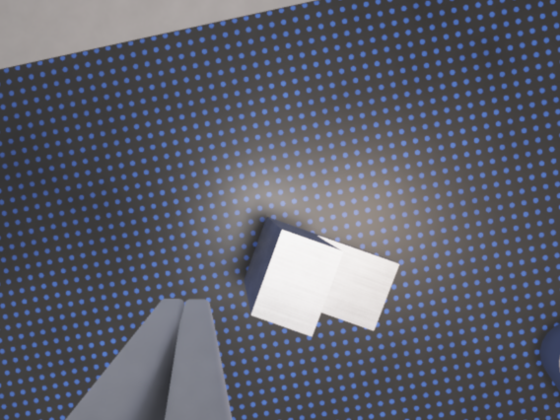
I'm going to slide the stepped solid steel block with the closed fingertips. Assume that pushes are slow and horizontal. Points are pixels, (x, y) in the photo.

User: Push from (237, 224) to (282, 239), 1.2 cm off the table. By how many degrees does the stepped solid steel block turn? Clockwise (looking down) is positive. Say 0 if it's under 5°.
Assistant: 16
